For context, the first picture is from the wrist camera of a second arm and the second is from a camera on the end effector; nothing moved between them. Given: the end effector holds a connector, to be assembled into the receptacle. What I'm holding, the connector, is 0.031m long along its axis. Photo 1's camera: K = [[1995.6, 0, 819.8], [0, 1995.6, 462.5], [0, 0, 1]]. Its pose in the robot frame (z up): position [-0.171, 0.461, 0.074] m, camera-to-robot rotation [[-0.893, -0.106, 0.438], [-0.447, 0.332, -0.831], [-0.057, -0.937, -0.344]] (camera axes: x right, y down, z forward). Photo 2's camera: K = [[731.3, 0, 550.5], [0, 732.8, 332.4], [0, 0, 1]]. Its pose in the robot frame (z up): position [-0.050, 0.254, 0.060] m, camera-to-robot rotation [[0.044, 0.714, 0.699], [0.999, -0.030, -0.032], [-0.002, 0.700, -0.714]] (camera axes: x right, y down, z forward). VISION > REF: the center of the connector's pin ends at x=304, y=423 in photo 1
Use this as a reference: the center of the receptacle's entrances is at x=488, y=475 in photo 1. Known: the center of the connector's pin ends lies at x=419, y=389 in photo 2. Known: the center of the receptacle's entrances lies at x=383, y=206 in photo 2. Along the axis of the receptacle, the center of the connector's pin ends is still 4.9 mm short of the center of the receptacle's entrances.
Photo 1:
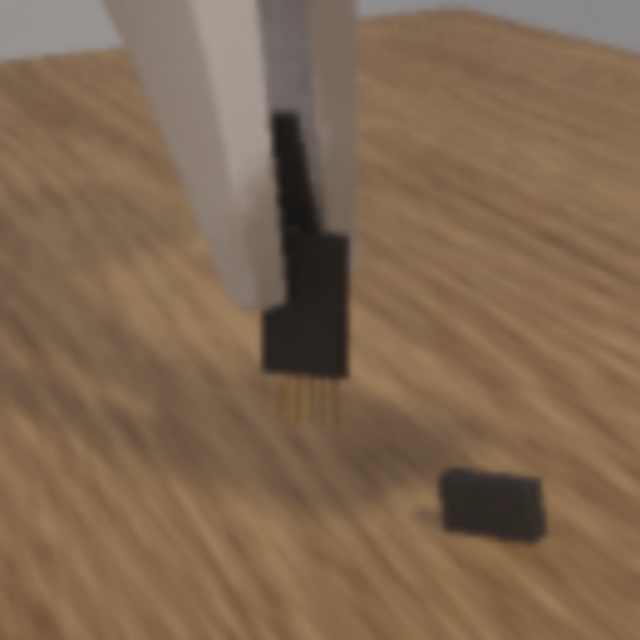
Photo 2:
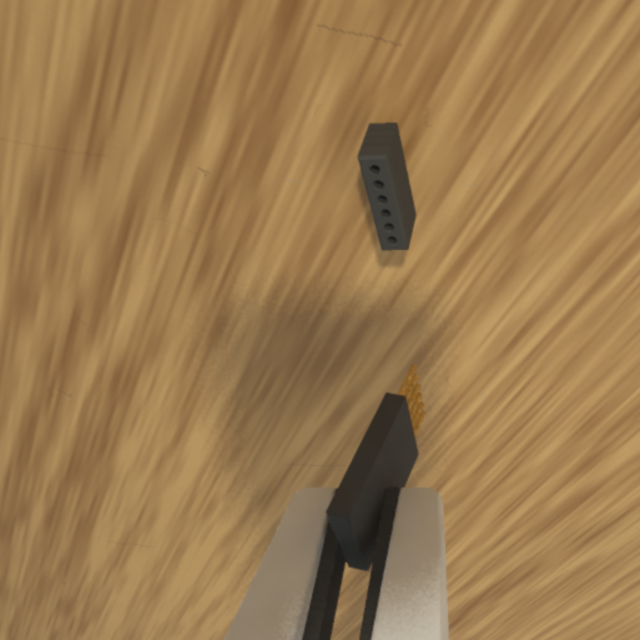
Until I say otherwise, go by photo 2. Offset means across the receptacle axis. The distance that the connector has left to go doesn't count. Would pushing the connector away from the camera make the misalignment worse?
Yes

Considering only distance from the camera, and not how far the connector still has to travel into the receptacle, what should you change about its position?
Move it closer to the camera

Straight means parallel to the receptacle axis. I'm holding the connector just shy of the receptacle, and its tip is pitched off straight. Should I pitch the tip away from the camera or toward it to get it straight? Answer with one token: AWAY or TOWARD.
AWAY

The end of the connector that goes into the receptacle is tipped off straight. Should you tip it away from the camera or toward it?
away

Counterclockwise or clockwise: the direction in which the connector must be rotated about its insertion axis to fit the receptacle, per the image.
counterclockwise

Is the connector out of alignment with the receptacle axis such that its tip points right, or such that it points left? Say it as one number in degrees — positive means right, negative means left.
12

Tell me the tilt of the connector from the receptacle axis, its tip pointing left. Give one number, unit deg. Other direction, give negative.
-12
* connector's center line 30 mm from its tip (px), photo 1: x=304, y=238
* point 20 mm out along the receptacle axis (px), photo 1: x=473, y=353
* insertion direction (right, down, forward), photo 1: [0.06, 0.94, 0.34]
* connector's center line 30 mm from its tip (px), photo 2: x=350, y=537
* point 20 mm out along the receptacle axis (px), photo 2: x=358, y=295
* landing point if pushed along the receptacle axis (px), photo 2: x=422, y=369
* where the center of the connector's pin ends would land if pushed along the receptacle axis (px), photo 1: x=309, y=451
